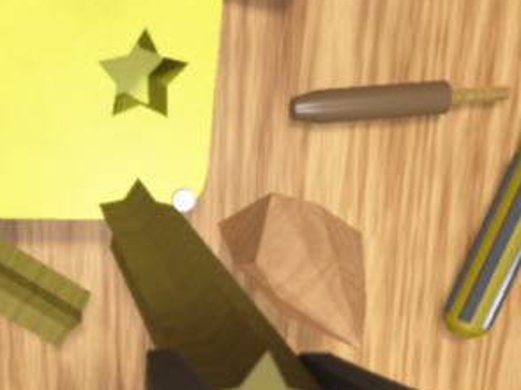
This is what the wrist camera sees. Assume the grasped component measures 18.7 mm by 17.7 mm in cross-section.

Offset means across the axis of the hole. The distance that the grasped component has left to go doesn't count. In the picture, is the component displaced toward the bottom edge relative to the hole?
Yes
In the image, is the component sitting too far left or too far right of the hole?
Left
